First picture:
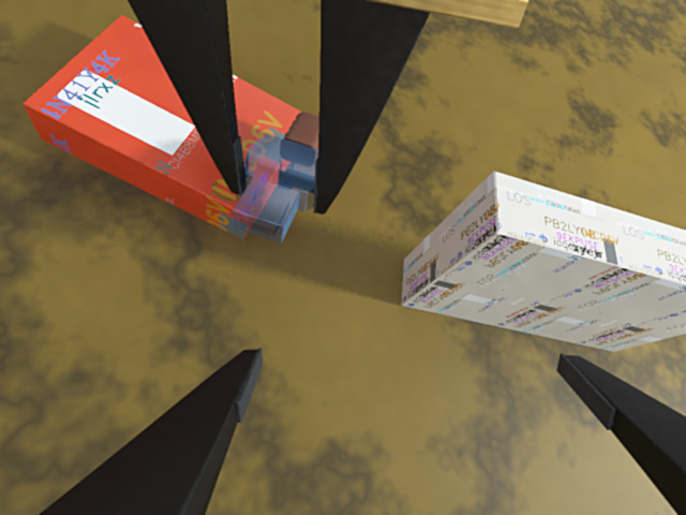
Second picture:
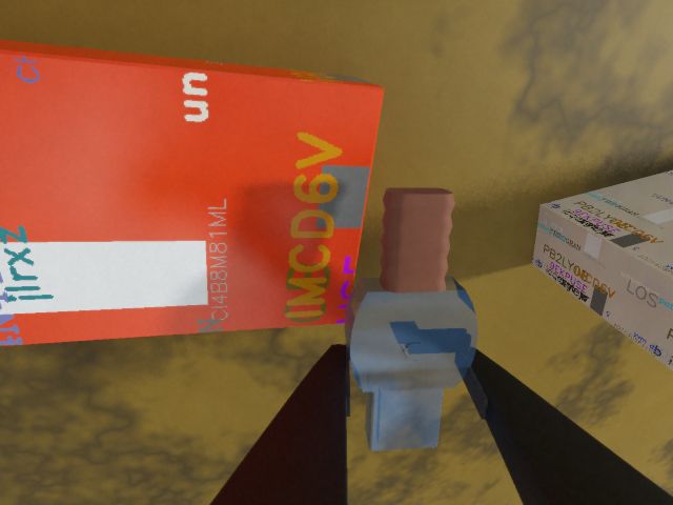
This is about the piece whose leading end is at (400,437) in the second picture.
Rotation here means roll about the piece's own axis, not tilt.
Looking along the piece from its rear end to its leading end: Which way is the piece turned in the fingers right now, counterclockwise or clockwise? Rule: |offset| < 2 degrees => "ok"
Counterclockwise
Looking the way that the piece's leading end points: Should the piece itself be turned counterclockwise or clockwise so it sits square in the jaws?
Clockwise
